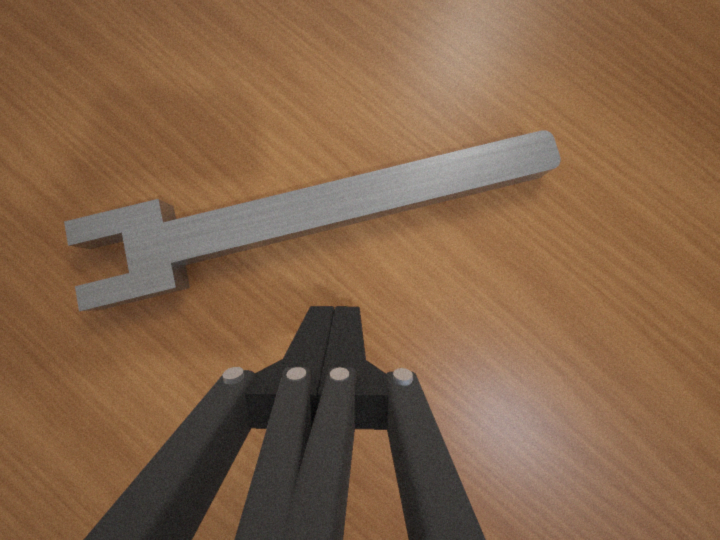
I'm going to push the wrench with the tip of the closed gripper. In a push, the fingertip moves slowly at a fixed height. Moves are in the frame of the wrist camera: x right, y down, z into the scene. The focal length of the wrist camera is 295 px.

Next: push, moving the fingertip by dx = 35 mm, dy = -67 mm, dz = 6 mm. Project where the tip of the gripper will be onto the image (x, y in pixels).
[421, 152]

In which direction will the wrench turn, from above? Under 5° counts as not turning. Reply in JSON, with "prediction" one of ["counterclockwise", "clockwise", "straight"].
{"prediction": "counterclockwise"}
